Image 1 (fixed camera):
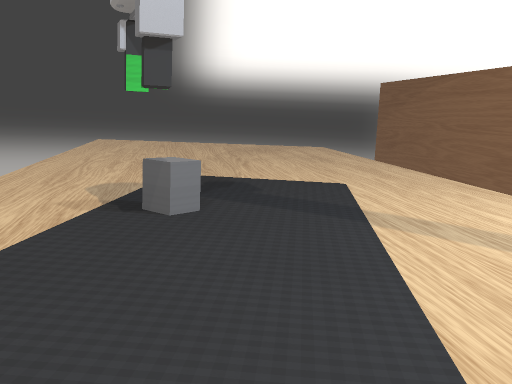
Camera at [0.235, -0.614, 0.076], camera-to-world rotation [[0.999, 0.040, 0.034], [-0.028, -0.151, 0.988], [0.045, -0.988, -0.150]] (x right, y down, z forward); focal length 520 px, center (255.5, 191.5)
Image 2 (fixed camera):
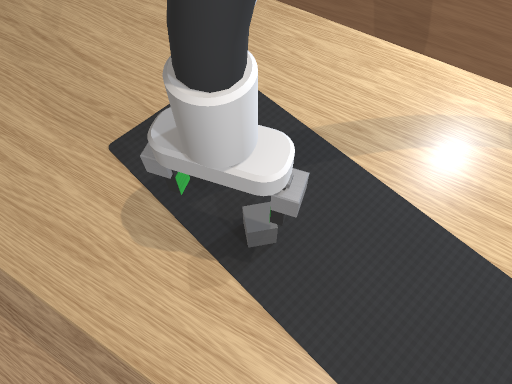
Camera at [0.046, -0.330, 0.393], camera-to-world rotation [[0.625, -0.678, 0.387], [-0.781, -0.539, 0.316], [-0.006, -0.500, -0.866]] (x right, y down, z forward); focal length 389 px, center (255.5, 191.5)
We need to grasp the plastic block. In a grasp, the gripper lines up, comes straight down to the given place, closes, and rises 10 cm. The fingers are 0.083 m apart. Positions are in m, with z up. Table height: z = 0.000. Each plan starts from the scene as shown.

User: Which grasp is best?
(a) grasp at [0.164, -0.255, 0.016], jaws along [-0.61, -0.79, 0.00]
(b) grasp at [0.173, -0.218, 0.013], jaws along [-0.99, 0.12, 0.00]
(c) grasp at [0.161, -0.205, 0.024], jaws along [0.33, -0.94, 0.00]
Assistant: (b)

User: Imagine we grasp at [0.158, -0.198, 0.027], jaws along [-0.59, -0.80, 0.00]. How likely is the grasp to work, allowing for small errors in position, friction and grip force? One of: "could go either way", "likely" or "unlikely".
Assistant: unlikely
